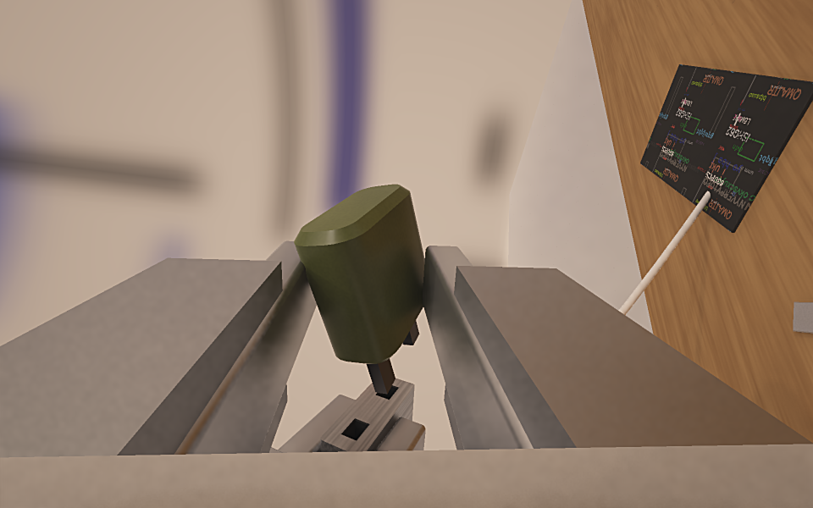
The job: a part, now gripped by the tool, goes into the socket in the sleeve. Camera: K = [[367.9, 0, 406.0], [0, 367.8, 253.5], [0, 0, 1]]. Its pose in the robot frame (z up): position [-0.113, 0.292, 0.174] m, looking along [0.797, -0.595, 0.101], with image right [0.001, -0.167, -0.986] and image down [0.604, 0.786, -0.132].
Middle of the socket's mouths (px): (372, 408)
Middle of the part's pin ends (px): (399, 361)
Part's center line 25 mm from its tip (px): (381, 297)
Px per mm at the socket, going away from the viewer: 2.0
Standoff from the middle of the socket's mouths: 20.4 mm
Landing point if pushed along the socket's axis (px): (397, 414)

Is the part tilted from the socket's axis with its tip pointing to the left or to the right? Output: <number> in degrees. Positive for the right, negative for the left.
16

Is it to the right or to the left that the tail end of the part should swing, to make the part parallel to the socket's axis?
Right

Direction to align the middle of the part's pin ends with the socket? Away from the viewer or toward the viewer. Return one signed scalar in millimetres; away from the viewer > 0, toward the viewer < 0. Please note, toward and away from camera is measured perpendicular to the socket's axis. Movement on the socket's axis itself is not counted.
2.4

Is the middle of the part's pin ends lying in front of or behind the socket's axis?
In front

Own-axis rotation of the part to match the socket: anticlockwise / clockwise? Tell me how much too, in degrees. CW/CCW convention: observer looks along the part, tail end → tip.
2 degrees clockwise

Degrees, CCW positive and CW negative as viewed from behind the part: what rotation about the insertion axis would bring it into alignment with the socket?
-2°

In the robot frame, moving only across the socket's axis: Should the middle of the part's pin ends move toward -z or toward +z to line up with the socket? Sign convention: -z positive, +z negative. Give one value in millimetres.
-8.7

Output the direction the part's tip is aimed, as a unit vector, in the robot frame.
[0.85, 0.43, -0.29]

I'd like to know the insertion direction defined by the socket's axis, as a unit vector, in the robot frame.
[0.80, 0.60, -0.05]

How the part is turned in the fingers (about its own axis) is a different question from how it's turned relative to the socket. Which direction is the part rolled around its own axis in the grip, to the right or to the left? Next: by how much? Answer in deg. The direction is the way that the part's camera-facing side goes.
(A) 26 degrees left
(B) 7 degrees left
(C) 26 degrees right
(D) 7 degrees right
A

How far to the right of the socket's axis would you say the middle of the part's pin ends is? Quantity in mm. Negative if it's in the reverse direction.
8.5

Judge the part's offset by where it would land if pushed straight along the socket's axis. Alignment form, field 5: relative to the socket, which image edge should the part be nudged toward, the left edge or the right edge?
Left edge

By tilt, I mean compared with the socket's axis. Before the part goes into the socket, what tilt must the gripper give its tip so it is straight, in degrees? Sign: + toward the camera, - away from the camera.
+7°
